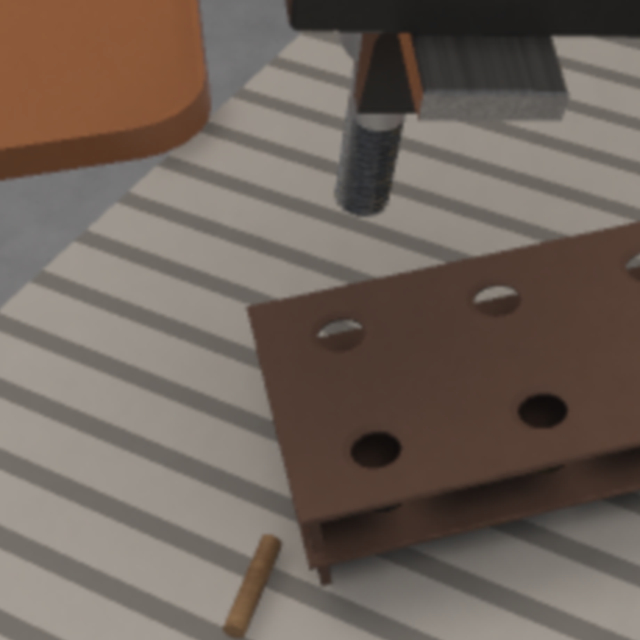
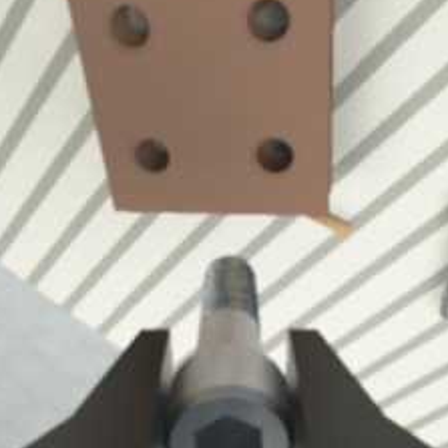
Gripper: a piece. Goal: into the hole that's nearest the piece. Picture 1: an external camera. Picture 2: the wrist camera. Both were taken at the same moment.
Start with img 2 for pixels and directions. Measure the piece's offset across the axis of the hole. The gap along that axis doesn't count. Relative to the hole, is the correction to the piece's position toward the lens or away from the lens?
Away from the lens
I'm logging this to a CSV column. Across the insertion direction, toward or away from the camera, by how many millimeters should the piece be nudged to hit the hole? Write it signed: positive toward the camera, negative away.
-5
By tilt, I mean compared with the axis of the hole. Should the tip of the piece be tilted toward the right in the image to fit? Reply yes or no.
yes
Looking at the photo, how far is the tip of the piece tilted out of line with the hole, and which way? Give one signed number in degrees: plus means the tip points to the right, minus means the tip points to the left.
-7°
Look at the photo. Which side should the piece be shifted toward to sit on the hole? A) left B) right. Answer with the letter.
B
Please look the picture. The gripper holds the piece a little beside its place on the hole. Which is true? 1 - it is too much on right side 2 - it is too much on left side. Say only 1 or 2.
2
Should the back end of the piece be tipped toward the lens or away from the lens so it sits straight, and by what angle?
Away from the lens, 14°
